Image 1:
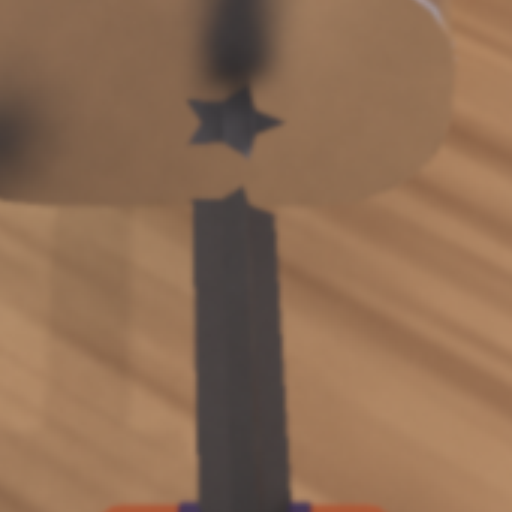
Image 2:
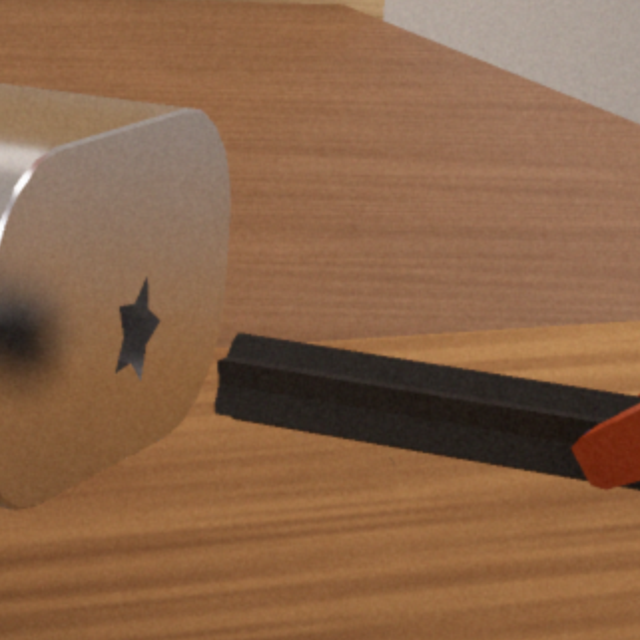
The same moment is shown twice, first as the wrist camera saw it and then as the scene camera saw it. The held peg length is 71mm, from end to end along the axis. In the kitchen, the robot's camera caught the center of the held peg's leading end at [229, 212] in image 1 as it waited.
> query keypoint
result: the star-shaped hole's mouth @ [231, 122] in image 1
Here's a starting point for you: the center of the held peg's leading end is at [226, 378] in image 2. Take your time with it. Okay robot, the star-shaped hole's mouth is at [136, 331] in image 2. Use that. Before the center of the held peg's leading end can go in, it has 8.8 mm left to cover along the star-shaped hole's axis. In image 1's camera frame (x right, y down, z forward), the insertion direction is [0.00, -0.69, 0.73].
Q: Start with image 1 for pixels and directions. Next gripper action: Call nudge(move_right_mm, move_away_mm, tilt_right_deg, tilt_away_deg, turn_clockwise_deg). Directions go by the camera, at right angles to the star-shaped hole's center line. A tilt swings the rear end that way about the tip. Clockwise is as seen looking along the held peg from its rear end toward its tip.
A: nudge(0.0, -2.8, -2, 0, 0)
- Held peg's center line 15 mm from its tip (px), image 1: [234, 341]
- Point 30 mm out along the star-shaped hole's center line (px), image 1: [226, 379]
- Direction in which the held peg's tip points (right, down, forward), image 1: [-0.04, -0.69, 0.73]
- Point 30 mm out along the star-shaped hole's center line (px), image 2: [463, 389]
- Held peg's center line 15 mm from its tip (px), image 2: [392, 406]
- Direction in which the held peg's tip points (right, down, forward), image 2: [-0.87, -0.11, 0.48]
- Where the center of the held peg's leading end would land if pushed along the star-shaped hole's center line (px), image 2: [134, 361]
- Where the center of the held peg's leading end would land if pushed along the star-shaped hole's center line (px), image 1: [230, 143]

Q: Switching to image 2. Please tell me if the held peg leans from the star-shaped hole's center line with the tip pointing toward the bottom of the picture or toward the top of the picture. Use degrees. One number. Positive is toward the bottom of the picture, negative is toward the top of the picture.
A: 1

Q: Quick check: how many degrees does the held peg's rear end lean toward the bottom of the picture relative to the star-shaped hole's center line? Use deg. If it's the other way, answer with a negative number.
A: -1
